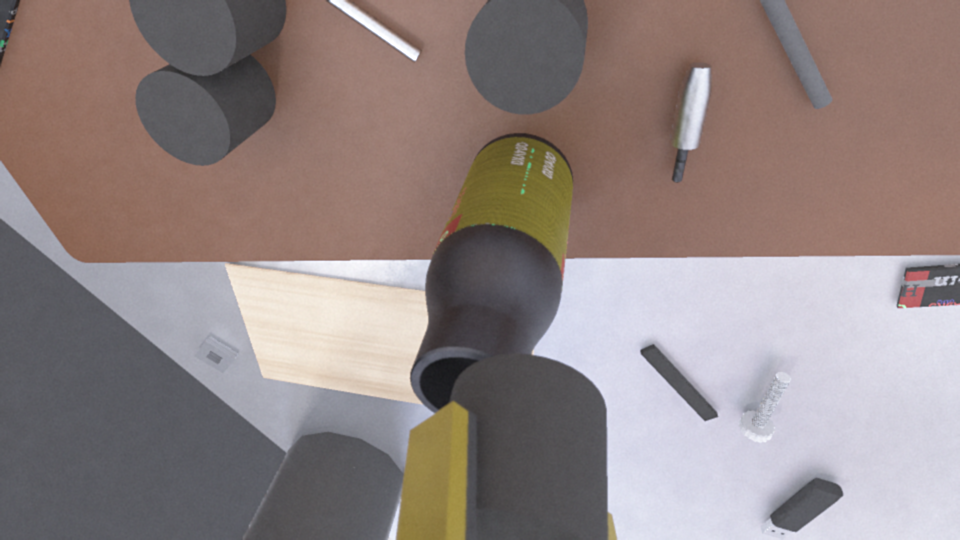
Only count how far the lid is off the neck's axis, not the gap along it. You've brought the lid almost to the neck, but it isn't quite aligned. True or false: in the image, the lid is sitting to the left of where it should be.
False
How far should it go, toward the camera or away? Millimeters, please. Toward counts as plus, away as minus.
-9 mm
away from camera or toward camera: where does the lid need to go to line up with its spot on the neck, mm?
away from camera, 9 mm
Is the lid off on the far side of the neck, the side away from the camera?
No
